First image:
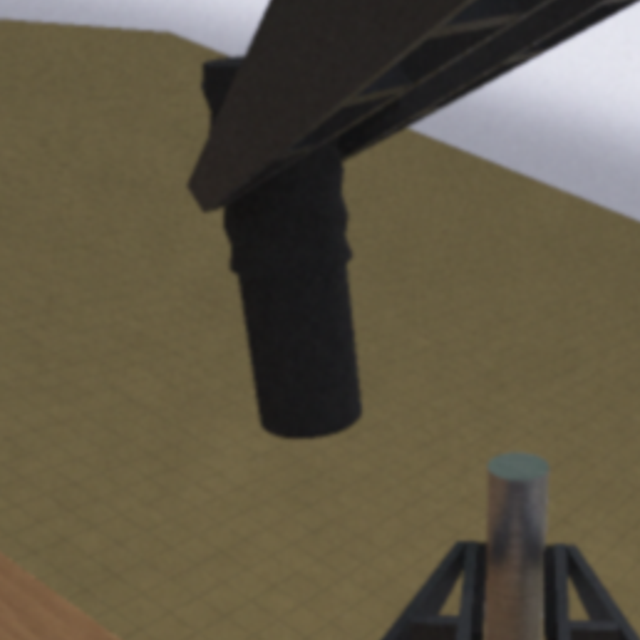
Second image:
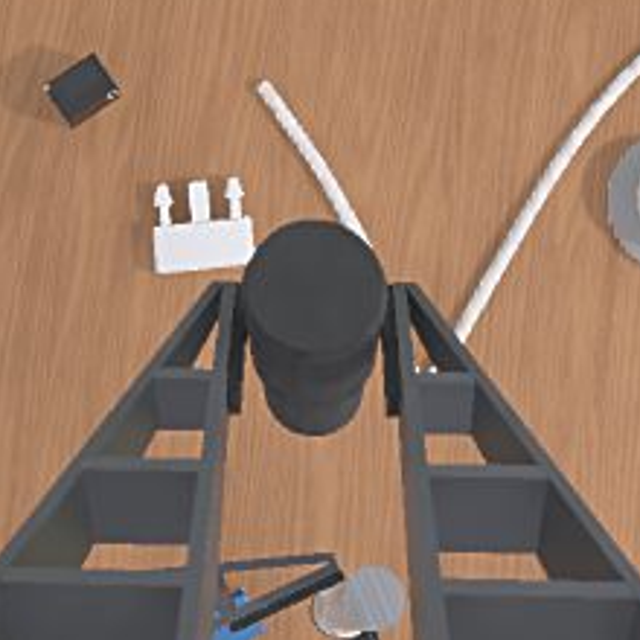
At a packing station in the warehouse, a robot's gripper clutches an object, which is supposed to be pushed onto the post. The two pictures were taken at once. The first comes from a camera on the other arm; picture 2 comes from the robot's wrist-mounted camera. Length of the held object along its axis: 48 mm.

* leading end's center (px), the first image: (311, 418)
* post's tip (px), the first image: (518, 466)
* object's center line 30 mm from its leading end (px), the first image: (284, 207)
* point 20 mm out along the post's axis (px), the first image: (522, 328)
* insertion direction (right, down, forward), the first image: [0.00, 0.90, 0.43]
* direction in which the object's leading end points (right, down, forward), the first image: [0.06, 0.90, 0.43]
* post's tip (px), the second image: (374, 598)
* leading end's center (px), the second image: (313, 386)
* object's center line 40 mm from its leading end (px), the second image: (313, 305)
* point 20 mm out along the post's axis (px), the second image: (387, 594)
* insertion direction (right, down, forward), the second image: [0.02, 0.38, 0.93]
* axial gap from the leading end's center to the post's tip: 4.5 mm
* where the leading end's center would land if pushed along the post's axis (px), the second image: (312, 392)
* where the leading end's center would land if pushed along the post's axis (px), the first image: (313, 446)

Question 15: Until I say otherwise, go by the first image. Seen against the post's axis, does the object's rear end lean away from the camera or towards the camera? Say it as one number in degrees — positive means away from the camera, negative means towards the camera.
0

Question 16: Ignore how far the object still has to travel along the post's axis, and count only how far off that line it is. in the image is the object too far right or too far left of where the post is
too far left

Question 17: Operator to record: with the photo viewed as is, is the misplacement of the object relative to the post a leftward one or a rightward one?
Leftward

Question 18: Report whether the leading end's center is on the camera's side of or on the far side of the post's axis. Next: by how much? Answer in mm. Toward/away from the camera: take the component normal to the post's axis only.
far side, 7.6 mm

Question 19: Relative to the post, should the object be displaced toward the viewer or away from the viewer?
Toward the viewer

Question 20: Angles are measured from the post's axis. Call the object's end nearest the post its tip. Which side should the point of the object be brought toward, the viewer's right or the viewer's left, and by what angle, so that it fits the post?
The viewer's left, 3°
